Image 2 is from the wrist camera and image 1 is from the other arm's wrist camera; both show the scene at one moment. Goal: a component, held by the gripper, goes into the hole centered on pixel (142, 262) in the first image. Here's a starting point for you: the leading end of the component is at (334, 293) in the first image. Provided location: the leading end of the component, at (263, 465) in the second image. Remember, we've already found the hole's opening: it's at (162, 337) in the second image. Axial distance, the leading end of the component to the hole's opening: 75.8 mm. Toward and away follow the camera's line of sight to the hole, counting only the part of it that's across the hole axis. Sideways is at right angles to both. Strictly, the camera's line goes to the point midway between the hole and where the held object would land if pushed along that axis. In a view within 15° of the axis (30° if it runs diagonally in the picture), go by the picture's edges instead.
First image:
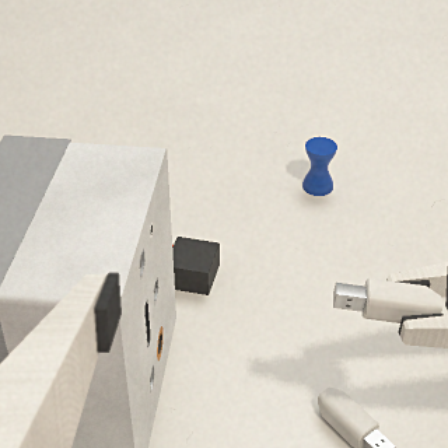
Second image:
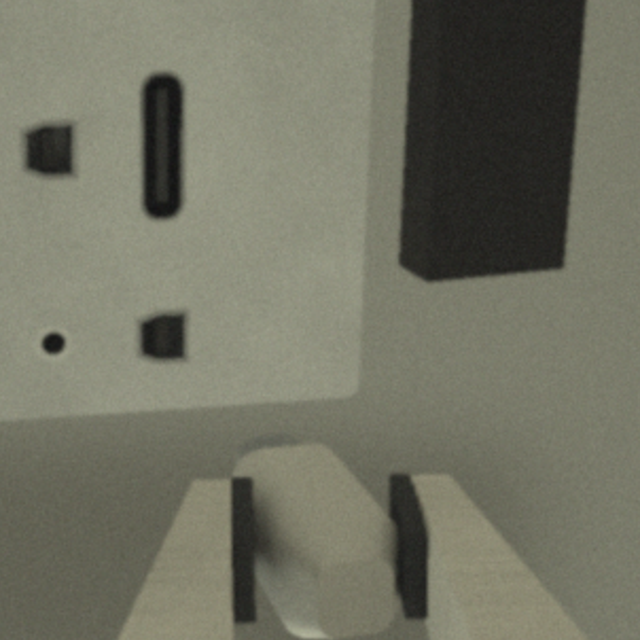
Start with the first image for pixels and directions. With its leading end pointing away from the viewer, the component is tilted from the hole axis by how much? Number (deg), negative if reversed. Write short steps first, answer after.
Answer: If it were straight, the component would be seen about 93° from end-on
It's seen about 97° from end-on
Its tail end leans 97 - 93 = 4° away from the viewer, so its leading end points toward the viewer
Answer: -4
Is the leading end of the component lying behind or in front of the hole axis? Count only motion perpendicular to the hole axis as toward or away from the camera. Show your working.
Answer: The first image: leading end at (334, 293), hole at (142, 262)
The second image: leading end at (263, 465), hole at (162, 337)
Let g be the gap along the axis, d the offset away from the first image's camera, and s the offset downward in the first image
s ≈ 6.8 mm
In the first image it looks 75.6 mm out along the axis: 0.98 g + 0.18 d = 75.6
In the second image it looks 20.5 mm out along the axis: 0.37 g - 0.87 d - 0.33 s = 20.5
Solving: g = 76.0 mm, d = 6.2 mm
Answer: Behind
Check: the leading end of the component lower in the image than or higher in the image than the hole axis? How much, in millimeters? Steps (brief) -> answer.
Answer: Leading end at (334, 293), hole at (142, 262)
Gap along the axis ≈ 75.8 mm
Pushed straight in, it lands at (143, 280)
Its miss has a component of 17.5 px toward the bottom of the picture
Scale that way ≈ 2.57 px/mm
Offset = 17.5 / 2.57 = 6.8 mm
Answer: Lower, 6.8 mm
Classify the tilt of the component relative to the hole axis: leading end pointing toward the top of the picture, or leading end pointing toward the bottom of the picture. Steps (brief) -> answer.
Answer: Leading end at (334, 293)
30 mm back along its center line: (410, 304)
If it were straight, that would be at (411, 299)
The difference has a component of 4.9 px toward the bottom of the picture
At about 2.6 px/mm, that's 4.9 / 2.6 = 1.9 mm
Its tail end leans asin(1.9 / 30) = 4° that way, so its leading end points toward the top of the picture
Answer: Up
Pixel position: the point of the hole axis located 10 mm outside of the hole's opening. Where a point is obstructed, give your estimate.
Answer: (167, 264)
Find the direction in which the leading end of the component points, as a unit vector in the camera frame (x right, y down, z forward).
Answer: [-0.99, -0.13, 0.00]
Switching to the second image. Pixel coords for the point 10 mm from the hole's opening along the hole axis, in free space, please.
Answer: (172, 356)
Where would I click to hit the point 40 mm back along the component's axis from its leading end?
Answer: (352, 592)
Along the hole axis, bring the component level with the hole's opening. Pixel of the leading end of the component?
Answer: (166, 290)
